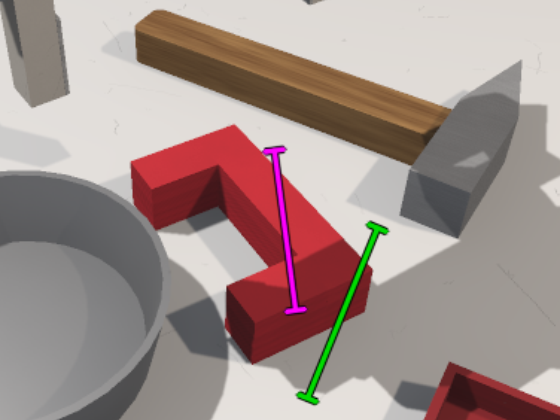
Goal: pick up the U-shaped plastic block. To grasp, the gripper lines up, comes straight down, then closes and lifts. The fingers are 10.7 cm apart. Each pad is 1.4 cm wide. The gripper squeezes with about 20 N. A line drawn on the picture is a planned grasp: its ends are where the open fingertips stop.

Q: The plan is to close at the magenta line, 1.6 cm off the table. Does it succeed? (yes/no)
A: no
